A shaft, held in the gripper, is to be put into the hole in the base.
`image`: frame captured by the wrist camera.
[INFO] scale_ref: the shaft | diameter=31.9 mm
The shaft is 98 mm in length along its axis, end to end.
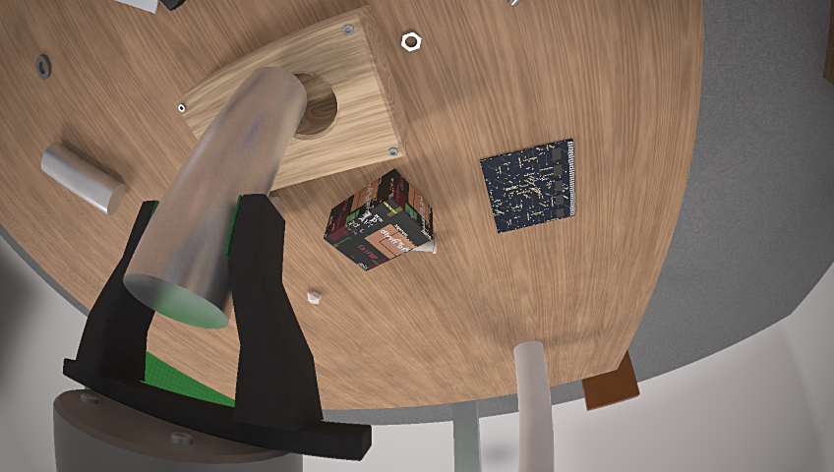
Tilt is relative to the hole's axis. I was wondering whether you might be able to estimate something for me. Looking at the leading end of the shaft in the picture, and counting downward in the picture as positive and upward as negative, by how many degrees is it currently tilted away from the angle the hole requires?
-7.2°
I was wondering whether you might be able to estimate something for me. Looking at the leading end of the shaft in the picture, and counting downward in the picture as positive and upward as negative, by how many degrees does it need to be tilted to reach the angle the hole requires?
+7.2°
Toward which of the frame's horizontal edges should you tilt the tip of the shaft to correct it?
Toward the bottom edge
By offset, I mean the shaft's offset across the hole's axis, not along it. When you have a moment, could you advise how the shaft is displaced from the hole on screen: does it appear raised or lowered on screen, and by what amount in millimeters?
Raised, 11 mm
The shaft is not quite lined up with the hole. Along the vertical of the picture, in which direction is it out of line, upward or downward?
Upward
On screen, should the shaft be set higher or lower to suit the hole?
lower
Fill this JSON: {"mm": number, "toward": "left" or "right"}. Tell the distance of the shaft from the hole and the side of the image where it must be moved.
{"mm": 8, "toward": "right"}
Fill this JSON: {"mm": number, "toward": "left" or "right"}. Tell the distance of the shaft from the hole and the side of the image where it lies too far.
{"mm": 8, "toward": "left"}
